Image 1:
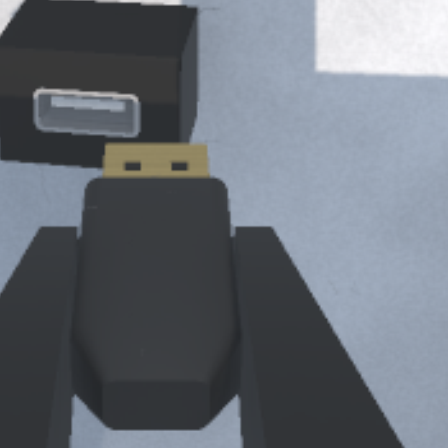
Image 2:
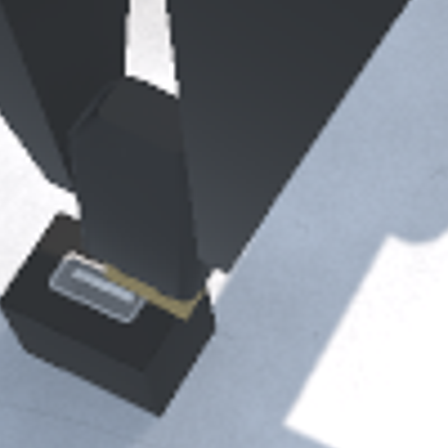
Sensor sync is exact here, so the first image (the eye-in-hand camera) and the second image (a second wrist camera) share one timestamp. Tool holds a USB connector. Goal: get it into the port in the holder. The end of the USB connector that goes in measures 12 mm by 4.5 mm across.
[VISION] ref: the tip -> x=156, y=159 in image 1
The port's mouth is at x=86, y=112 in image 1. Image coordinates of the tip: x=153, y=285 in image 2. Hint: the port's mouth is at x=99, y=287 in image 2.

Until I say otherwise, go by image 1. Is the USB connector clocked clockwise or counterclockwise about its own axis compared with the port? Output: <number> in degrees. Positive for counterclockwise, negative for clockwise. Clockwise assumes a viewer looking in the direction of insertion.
-0.2
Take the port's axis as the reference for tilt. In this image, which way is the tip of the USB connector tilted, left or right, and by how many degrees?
Left, 8.5 degrees
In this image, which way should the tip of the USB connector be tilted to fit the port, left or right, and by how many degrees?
Right, 8.5 degrees
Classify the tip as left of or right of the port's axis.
Right
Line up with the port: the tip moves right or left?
Left
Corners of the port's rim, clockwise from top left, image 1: x=37, y=91, x=134, y=98, x=134, y=133, x=39, y=126
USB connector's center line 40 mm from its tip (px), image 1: x=156, y=369
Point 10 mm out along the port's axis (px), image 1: x=69, y=149
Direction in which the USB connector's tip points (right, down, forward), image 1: [0.00, -0.37, 0.93]
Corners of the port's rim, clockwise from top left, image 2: x=70, y=256, x=146, y=291, x=128, y=319, x=51, y=284
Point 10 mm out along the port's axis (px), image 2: x=85, y=254
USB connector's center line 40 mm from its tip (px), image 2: x=152, y=138
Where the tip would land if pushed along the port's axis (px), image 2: x=164, y=319
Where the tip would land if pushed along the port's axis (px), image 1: x=169, y=119
